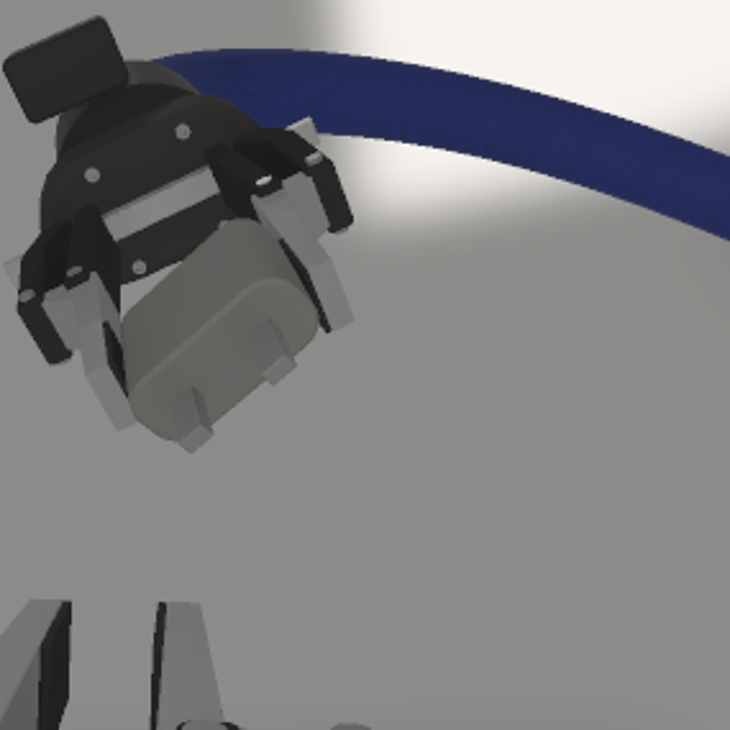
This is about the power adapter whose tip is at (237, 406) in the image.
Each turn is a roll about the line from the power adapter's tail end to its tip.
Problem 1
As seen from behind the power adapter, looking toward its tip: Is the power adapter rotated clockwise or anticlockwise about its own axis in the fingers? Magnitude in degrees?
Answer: Clockwise, 20 degrees
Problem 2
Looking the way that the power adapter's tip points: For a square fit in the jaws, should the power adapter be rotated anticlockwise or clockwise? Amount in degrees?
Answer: Anticlockwise, 20 degrees
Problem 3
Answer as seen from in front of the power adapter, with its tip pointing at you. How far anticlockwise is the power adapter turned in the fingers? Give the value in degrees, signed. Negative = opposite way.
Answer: 20
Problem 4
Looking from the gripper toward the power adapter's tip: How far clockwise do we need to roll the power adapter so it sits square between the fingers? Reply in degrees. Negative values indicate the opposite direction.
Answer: -20
